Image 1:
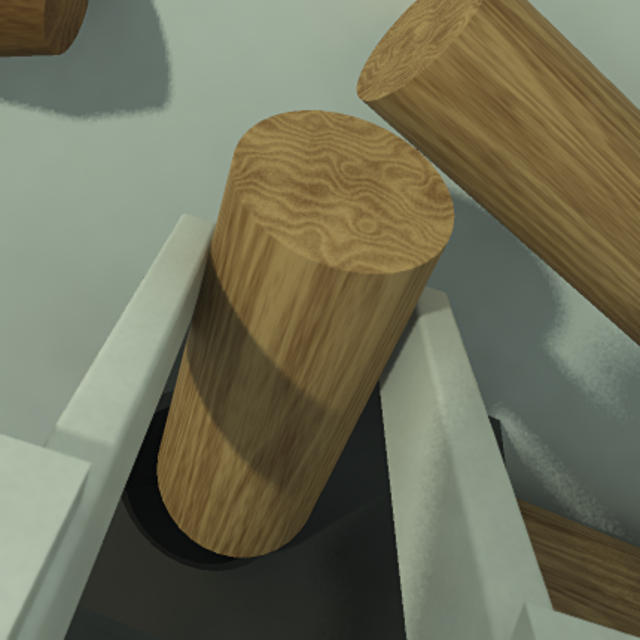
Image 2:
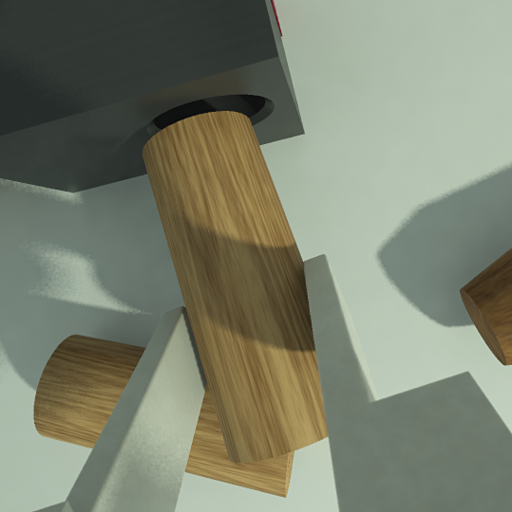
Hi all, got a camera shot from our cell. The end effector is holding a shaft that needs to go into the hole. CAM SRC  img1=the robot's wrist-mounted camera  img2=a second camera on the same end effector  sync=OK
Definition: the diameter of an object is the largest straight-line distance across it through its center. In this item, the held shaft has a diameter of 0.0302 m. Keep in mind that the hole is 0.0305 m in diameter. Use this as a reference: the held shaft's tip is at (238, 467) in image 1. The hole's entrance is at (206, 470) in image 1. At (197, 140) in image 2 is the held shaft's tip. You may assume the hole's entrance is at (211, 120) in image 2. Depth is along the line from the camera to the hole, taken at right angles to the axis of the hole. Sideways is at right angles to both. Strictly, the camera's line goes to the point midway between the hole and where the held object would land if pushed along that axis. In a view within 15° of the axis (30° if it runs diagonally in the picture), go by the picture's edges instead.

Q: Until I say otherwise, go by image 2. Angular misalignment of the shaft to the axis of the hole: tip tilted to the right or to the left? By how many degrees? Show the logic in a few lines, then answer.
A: Tip at (197, 140)
50 mm back along its center line: (259, 327)
If it were straight, that would be at (235, 332)
The difference has a component of 24.4 px to the right
At about 4.16 px/mm, that's 24.4 / 4.16 = 5.9 mm
Its rear end leans asin(5.9 / 50) = 7° that way, so its tip points to the left
Answer: Left, 7 deg
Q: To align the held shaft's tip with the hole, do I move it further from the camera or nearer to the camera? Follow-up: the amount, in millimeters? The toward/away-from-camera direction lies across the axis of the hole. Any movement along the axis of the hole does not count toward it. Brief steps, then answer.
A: Image 2: tip at (197, 140), hole at (211, 120)
Image 1: tip at (238, 467), hole at (206, 470)
Let g be the gap along the axis, d the offset away from image 2's camera, and s the offset to the right in image 2
s ≈ -4.8 mm
In image 2 it looks 4.6 mm out along the axis: 0.95 g + 0.31 d + 0.01 s = 4.6
In image 1 it looks 3.5 mm out along the axis: 0.58 g + 0.82 d - 0.02 s = 3.5
Solving: g = 4.6 mm, d = 0.9 mm
Answer: Nearer, 0.9 mm
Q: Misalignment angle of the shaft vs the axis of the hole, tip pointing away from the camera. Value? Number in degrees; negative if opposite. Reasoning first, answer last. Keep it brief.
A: If it were straight, the shaft would be seen about 74° from end-on
It's seen about 67° from end-on
Its rear end leans 74 - 67 = 7° nearer to the camera, so its tip points further from the camera
Answer: +7
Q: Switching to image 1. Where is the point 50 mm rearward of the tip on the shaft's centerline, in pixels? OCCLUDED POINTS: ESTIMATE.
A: (302, 295)
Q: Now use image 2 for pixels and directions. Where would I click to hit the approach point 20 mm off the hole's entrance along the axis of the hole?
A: (226, 192)
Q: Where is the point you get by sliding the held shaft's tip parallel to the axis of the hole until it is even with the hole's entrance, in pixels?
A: (194, 124)
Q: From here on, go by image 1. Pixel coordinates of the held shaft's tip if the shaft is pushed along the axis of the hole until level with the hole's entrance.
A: (230, 481)
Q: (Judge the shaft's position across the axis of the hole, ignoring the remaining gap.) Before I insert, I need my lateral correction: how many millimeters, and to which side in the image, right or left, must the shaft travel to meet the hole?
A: 4.7 mm, left
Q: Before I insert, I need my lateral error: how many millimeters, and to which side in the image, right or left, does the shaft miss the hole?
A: 4.7 mm, right
